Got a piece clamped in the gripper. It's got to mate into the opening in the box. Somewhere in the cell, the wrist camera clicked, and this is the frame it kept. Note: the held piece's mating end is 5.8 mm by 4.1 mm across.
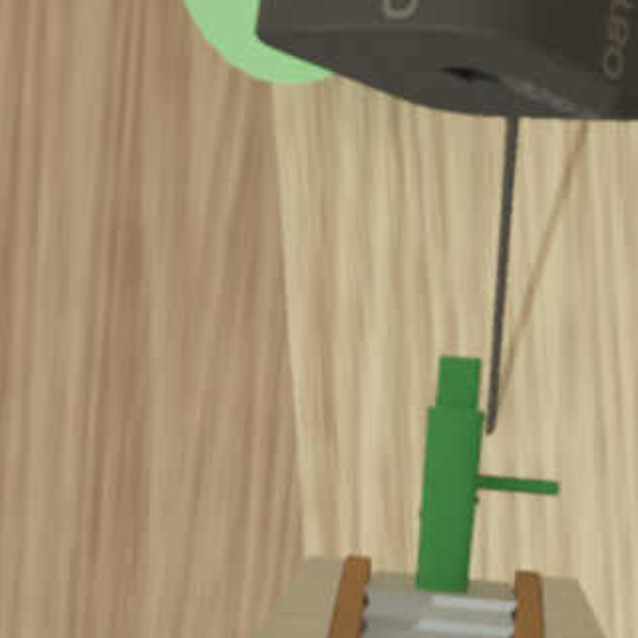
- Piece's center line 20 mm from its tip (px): [443, 569]
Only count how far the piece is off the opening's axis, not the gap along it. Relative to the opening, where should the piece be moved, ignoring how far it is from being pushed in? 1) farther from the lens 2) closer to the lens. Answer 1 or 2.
1
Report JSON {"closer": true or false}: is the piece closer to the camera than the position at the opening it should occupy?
{"closer": true}
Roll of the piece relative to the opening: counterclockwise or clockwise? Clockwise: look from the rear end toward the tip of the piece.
Clockwise
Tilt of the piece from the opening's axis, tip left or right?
Left
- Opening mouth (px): [473, 76]
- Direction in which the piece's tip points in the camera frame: [0.08, -1.00, 0.05]
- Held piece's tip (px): [460, 357]
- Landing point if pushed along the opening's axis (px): [508, 59]
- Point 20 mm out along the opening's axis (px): [442, 269]
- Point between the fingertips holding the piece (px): [440, 599]
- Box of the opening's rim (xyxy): [437, 68, 508, 84]
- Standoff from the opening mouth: 29 mm
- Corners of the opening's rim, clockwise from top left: [437, 68], [474, 68], [508, 84], [471, 83]
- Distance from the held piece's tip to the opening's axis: 11 mm
